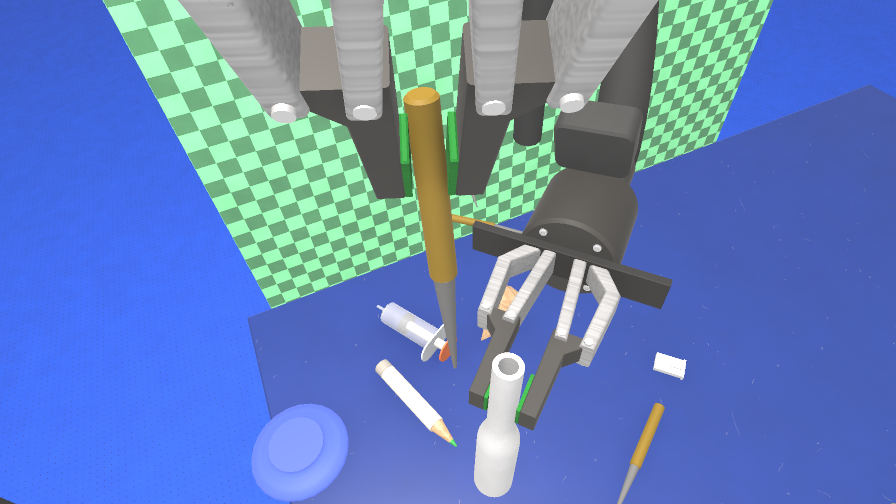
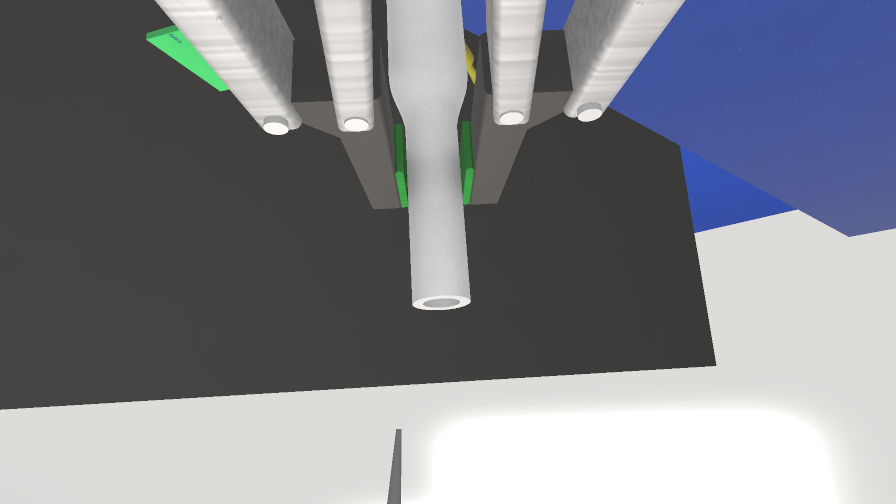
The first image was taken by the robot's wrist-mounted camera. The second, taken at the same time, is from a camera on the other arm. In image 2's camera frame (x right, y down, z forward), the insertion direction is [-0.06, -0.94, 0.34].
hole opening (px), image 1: [508, 366]
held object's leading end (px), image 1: [455, 366]
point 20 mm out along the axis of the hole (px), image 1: [512, 340]
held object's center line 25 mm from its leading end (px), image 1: [450, 325]
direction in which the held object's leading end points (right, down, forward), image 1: [0.08, 0.75, 0.65]
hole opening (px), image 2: [441, 303]
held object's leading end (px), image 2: [398, 428]
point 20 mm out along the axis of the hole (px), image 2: [446, 382]
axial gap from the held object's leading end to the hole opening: 29.5 mm
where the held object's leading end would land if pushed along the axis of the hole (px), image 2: [395, 328]
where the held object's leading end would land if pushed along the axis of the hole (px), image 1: [454, 405]
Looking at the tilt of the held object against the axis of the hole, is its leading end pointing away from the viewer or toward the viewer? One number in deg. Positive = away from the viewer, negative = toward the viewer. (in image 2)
0
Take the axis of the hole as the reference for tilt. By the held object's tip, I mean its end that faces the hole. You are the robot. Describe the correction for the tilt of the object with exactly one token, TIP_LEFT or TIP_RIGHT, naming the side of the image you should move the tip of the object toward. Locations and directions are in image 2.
TIP_LEFT
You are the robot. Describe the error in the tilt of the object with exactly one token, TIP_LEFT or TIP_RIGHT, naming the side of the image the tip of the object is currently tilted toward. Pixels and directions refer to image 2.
TIP_RIGHT
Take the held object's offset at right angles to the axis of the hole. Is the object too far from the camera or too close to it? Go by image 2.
Too far from the camera, by 29.3 mm.
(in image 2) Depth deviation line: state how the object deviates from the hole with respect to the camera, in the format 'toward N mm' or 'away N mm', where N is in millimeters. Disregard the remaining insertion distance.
away 29.3 mm
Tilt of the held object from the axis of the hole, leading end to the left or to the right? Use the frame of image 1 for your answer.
right
